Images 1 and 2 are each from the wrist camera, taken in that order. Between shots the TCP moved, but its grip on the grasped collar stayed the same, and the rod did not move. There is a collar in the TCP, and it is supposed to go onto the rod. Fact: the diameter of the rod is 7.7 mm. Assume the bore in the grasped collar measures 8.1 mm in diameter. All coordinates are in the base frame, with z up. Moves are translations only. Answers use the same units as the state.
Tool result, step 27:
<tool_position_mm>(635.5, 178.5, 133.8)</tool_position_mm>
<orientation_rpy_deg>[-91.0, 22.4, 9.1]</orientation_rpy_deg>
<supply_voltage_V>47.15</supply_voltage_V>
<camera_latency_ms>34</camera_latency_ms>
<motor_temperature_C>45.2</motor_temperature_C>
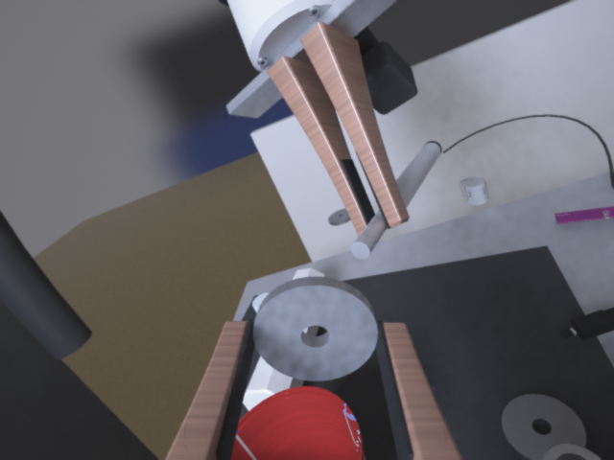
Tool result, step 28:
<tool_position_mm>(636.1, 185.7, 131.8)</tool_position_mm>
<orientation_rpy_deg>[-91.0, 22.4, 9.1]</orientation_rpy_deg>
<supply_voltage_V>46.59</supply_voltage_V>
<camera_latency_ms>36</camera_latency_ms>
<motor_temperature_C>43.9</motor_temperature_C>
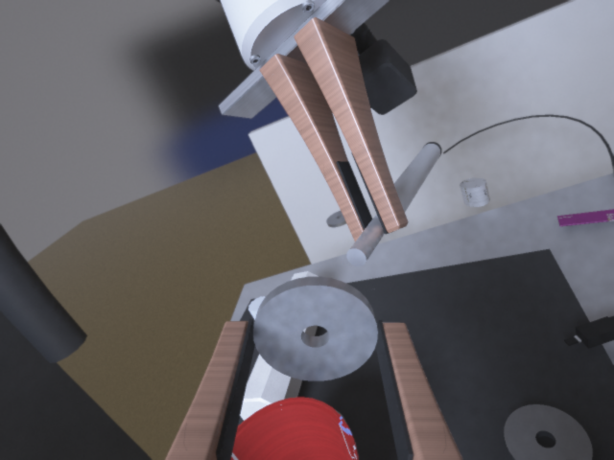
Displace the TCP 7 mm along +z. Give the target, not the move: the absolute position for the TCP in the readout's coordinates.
(636.1, 185.7, 138.8)
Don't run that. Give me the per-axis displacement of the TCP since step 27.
(0.6, 7.2, -2.0)
